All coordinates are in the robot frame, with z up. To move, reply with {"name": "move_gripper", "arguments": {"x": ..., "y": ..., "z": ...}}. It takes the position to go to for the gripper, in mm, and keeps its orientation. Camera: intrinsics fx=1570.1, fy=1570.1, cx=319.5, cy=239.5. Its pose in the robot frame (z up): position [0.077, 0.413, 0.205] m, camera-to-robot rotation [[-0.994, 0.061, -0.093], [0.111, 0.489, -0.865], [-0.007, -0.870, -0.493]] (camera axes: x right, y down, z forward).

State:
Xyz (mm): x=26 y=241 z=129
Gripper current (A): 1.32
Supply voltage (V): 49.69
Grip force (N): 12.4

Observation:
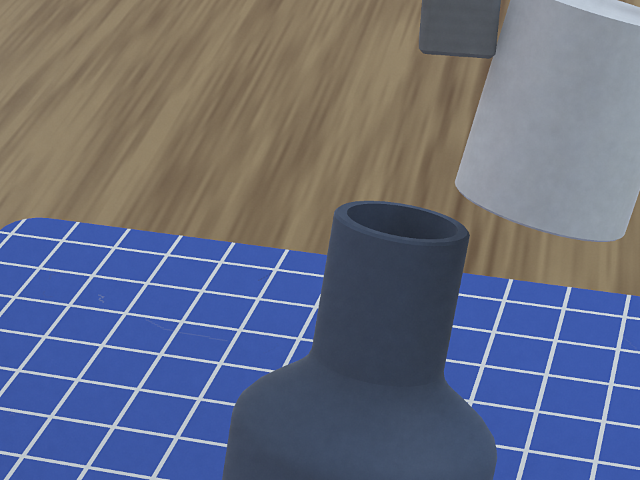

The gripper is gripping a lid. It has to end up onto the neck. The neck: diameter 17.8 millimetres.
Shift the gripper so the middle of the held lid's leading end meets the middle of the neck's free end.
{"name": "move_gripper", "arguments": {"x": 42, "y": 233, "z": 124}}
